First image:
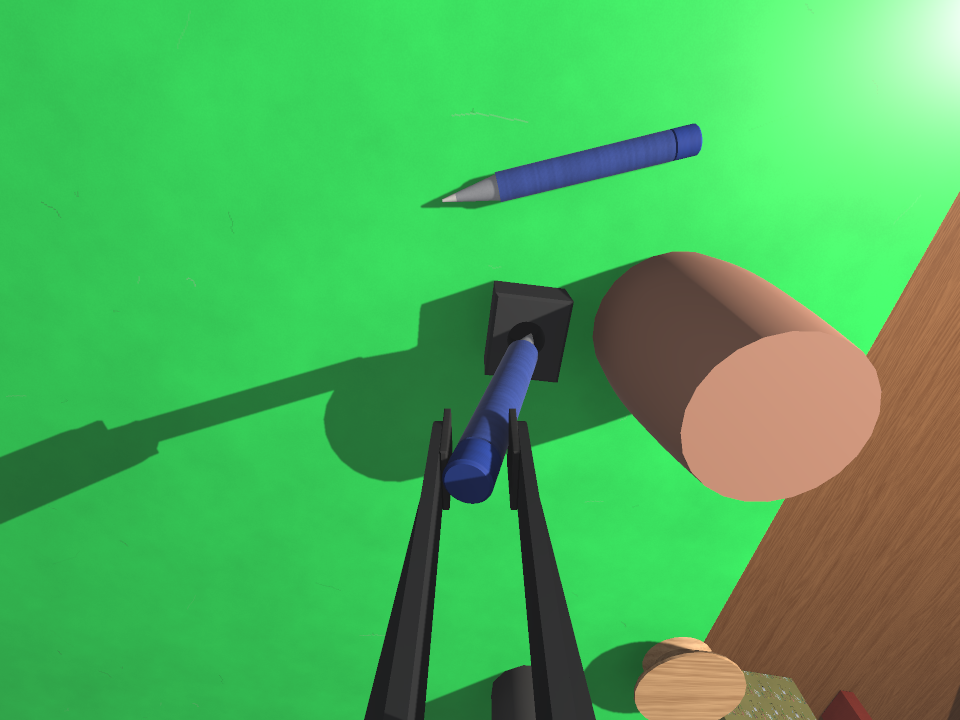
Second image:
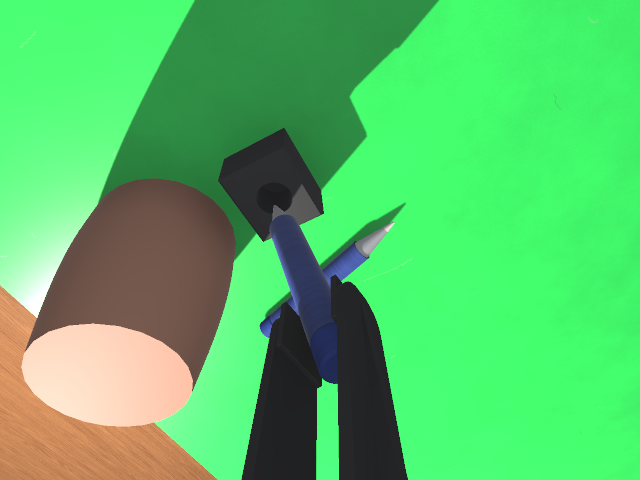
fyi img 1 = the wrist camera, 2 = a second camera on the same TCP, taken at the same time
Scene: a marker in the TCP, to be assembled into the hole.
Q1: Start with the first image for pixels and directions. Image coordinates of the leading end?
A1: [530, 334]
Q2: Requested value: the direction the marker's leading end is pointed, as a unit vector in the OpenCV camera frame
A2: [0.23, -0.37, 0.90]
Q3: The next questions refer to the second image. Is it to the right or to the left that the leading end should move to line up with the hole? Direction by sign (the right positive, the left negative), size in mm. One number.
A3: 0
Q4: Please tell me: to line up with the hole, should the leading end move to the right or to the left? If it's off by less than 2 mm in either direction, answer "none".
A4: none
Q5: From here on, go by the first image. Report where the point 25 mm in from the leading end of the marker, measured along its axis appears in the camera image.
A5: [523, 351]
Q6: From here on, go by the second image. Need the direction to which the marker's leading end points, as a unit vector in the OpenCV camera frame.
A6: [-0.26, -0.45, 0.86]
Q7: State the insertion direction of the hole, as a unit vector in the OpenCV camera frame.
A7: [-0.07, -0.58, 0.81]
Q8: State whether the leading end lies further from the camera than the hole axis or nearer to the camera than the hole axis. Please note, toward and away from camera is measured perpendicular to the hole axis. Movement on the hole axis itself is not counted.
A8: Further
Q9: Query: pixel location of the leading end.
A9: [274, 206]
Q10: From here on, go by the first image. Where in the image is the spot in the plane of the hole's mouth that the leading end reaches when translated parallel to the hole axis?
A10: [530, 334]
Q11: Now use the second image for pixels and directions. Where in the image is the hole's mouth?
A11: [274, 198]
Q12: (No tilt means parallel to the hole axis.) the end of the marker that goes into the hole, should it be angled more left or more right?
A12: right
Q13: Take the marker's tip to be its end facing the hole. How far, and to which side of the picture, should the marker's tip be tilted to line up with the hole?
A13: 10° to the right
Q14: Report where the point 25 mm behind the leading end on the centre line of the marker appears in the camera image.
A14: [282, 224]
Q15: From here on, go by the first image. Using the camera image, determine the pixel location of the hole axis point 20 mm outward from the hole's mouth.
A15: [529, 353]
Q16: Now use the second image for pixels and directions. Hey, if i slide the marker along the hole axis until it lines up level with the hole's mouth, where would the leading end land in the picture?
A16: [274, 204]
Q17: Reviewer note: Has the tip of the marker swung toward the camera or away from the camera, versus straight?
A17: The tip has swung 9° away from the camera.
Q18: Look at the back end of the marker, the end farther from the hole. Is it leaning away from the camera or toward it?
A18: Toward it
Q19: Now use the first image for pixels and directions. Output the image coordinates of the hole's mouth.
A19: [526, 339]
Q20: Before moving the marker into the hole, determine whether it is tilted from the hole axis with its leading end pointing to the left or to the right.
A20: Right
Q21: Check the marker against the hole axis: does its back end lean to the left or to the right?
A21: Left
